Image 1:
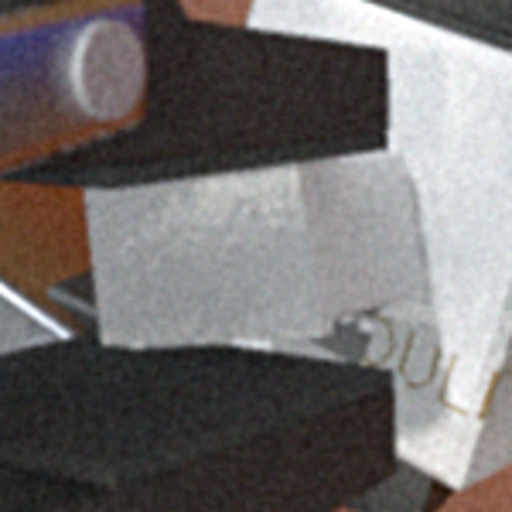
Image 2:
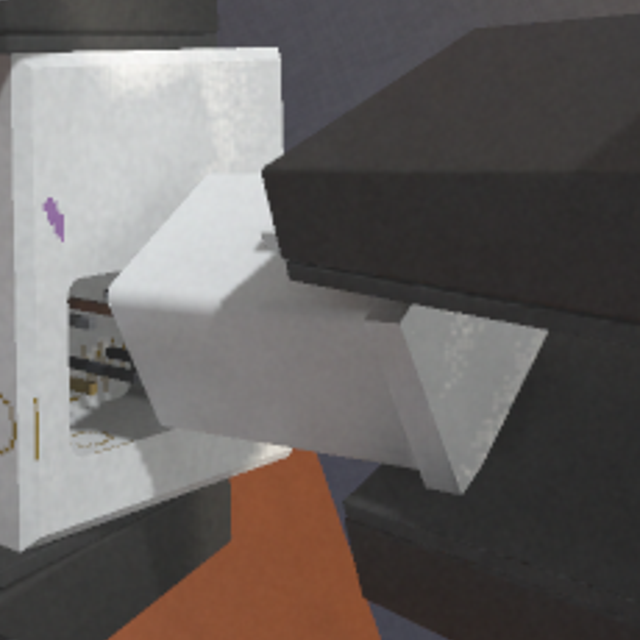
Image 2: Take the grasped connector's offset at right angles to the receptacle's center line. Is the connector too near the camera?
No

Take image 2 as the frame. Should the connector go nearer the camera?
Yes

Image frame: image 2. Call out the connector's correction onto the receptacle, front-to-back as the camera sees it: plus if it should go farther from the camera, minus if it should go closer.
-0.9 mm

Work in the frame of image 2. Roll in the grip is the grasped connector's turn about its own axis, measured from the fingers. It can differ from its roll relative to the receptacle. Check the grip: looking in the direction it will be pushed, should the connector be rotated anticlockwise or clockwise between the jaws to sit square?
It should be rotated clockwise between the jaws.

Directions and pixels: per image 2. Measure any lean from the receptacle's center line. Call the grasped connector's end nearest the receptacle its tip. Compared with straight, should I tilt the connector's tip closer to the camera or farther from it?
Farther from the camera.

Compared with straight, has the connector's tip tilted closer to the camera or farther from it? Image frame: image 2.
Closer to the camera.

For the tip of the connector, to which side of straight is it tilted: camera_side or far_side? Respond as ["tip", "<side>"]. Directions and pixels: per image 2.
["tip", "camera_side"]

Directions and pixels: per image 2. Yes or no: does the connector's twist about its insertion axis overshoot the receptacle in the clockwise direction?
No

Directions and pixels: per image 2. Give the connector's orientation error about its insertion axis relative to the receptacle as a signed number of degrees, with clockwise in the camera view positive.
-28°

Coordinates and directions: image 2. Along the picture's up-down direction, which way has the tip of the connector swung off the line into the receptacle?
Downward

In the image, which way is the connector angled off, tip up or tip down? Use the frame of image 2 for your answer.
Tip down

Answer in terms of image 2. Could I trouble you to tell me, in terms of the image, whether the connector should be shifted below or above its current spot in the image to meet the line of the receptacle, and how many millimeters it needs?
Below, 4.0 mm
